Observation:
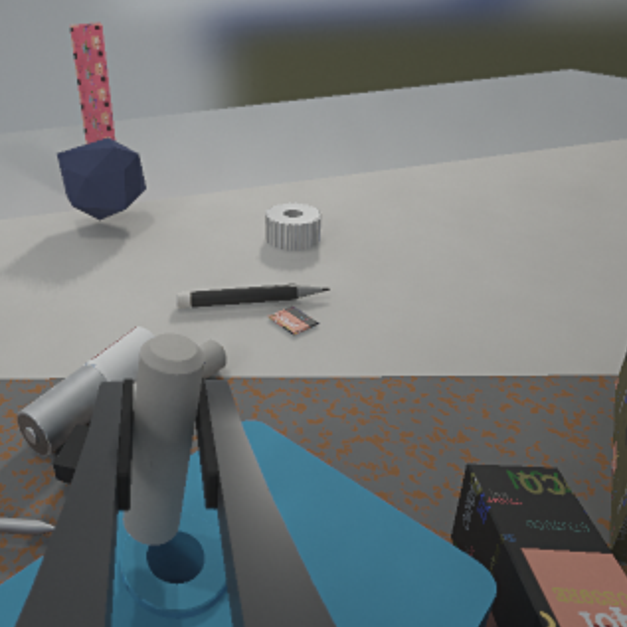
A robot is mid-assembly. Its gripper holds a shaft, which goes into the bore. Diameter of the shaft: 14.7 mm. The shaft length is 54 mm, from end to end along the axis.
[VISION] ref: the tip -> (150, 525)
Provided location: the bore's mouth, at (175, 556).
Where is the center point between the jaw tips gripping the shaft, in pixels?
(163, 393)
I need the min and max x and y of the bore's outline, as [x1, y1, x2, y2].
[146, 530, 204, 583]
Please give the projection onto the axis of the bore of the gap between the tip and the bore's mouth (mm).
8.2 mm
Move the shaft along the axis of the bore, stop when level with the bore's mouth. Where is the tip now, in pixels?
(150, 548)
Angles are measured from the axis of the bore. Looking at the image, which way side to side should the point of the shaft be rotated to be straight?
Right
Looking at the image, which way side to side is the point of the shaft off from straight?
Left
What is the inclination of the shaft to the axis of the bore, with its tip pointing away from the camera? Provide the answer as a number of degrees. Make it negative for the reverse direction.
1
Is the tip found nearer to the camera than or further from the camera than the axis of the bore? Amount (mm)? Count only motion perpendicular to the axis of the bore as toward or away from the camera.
Further, 2.1 mm
